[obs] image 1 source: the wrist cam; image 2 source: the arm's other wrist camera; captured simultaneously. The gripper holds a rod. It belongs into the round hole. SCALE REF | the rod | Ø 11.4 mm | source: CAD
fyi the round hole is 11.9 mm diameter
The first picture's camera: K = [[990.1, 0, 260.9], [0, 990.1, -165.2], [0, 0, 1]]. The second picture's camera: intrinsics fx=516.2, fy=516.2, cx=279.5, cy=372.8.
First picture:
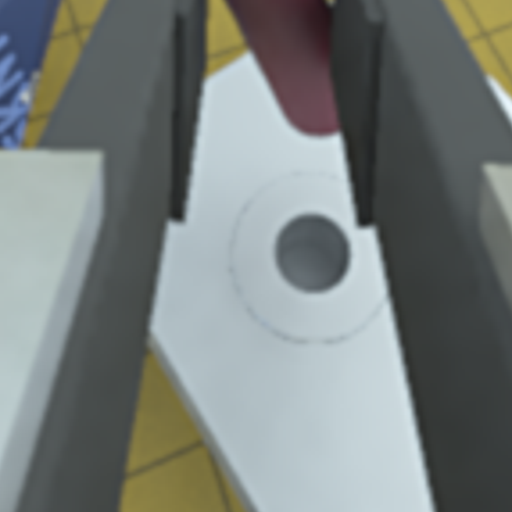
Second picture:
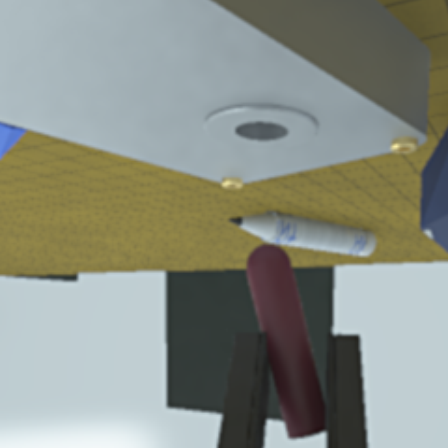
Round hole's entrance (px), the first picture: [312, 252]
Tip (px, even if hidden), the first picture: [326, 112]
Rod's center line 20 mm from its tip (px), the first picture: [298, 47]
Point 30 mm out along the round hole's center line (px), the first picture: [328, 177]
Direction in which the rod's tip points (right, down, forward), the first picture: [0.23, 0.62, 0.75]
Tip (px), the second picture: [263, 244]
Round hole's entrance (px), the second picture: [261, 131]
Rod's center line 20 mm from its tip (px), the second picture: [282, 323]
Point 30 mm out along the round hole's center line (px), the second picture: [260, 270]
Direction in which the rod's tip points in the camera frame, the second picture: [-0.24, -0.97, -0.08]
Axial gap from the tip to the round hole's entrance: 22.7 mm
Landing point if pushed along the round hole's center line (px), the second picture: [264, 149]
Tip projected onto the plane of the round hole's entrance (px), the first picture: [315, 173]

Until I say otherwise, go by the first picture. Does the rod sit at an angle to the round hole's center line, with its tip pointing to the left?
No

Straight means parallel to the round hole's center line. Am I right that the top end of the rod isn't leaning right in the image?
Yes

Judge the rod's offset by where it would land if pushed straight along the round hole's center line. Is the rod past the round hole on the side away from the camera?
Yes

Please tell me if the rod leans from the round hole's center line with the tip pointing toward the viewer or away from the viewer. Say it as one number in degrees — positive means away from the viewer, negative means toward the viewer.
4
